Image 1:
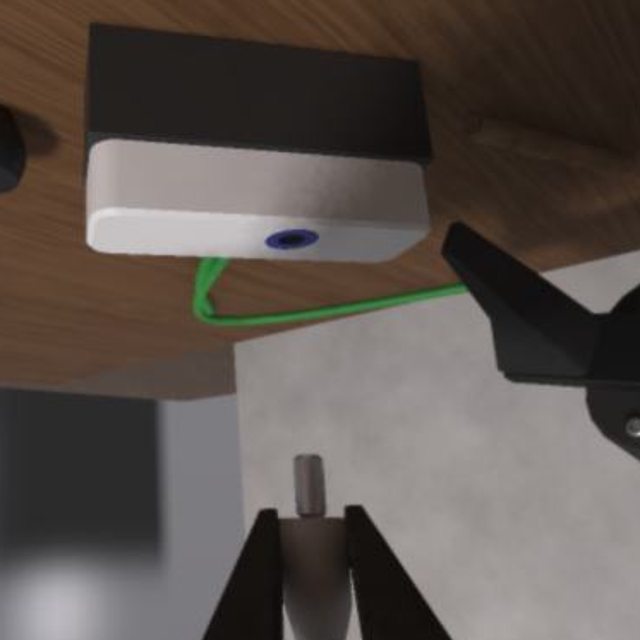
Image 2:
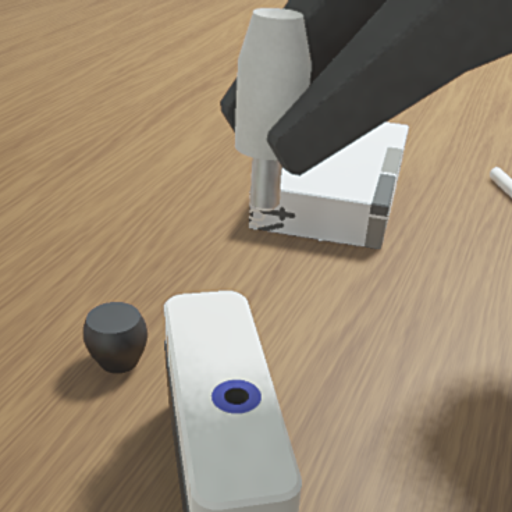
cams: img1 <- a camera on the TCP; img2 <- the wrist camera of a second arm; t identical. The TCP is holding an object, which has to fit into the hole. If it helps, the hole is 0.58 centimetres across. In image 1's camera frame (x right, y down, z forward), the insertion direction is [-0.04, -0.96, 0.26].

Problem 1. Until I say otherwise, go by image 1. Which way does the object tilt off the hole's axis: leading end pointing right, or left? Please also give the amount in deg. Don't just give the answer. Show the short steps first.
Leading end at [307, 455]
30 mm back along its center line: [319, 635]
If it were straight, that would be at [323, 634]
The difference has a component of 3.4 px left
At about 5.96 px/mm, that's 3.4 / 5.96 = 0.6 mm
Its rear end leans asin(0.6 / 30) = 1° that way, so its leading end points right
Answer: Right, 1°

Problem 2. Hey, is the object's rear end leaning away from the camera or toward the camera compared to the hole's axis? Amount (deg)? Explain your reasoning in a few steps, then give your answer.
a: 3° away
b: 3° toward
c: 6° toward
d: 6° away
Leading end at [307, 455]
30 mm back along its center line: [319, 635]
If it were straight, that would be at [323, 634]
The difference has a component of 2.0 px toward the camera
At about 1.48 px/mm, that's 2.0 / 1.48 = 1.4 mm
Its rear end leans asin(1.4 / 30) = 3° that way, so its leading end points away from the camera
Answer: b

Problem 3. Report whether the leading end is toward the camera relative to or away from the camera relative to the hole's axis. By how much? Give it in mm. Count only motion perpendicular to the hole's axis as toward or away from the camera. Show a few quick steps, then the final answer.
Image 1: leading end at [307, 455], hole at [291, 239]
Image 2: leading end at [264, 206], hole at [236, 396]
Let g be the gap along the axis, d the offset away from image 1's camera, and s the offset to the right in image 1
s ≈ -0.5 mm
In image 1 it looks 39.7 mm out along the axis: 0.93 g + 0.36 d = 39.7
In image 2 it looks 4.6 mm across the axis (right is positive): -0.84 d + 0.54 s = 4.6
Solving: g = 44.9 mm, d = -5.8 mm
Answer: Toward, 5.8 mm
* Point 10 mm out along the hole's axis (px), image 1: [295, 284]
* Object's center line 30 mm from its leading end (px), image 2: [277, 27]
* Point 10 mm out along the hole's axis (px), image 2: [237, 362]
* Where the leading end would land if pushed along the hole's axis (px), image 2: [256, 385]
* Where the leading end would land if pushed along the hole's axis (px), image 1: [288, 229]

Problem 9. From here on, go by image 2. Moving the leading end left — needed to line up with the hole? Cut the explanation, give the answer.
Yes
